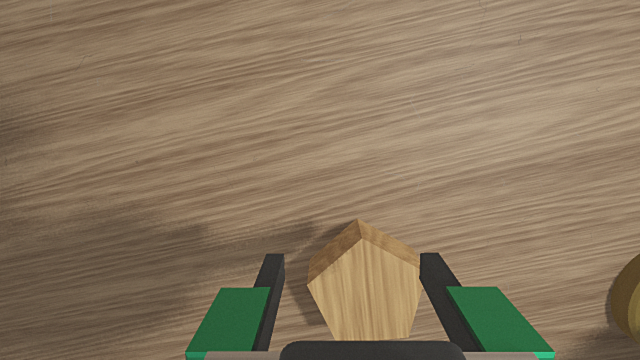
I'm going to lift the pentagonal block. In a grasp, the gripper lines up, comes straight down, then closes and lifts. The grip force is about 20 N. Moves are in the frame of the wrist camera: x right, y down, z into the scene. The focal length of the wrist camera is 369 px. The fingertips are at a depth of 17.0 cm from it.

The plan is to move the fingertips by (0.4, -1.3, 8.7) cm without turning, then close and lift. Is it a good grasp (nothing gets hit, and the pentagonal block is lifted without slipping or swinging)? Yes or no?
No

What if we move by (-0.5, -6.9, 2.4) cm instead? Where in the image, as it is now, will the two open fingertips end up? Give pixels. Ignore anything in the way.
(279, 125) and (397, 123)

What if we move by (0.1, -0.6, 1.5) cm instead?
(289, 247) and (412, 246)
